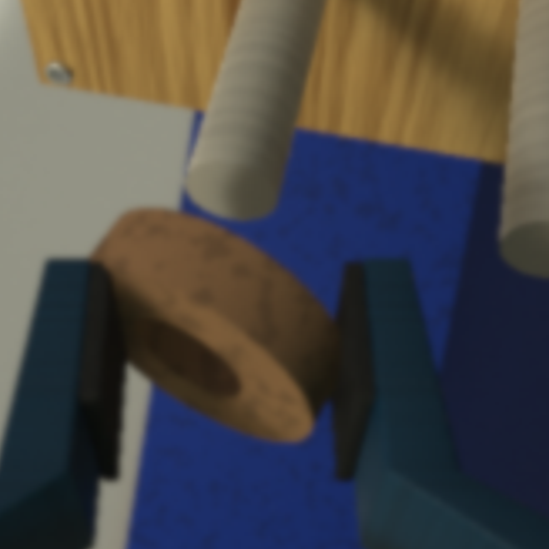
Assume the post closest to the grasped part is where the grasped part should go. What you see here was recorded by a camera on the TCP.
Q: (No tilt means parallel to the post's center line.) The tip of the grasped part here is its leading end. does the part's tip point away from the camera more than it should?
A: no
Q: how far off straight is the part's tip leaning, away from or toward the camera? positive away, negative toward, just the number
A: -5.1°
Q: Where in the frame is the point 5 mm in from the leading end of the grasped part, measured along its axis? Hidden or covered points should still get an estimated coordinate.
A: (203, 334)
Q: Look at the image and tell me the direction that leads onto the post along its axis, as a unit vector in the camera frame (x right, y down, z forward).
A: [0.22, -0.79, 0.56]
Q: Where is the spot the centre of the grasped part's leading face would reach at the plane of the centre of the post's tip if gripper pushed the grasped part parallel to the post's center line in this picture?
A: (263, 160)
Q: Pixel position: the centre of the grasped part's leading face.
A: (227, 298)
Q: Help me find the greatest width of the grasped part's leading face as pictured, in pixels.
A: 273
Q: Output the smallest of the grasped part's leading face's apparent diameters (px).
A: 108
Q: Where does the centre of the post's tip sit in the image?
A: (230, 191)
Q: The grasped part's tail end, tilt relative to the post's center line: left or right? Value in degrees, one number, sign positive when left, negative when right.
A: 17.3
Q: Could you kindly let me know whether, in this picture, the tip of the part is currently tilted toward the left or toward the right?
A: The tip is tilted toward the right.
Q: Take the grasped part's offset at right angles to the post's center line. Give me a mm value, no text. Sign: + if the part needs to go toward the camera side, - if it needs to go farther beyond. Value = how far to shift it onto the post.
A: -8
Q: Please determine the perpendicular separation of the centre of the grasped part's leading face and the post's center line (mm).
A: 9
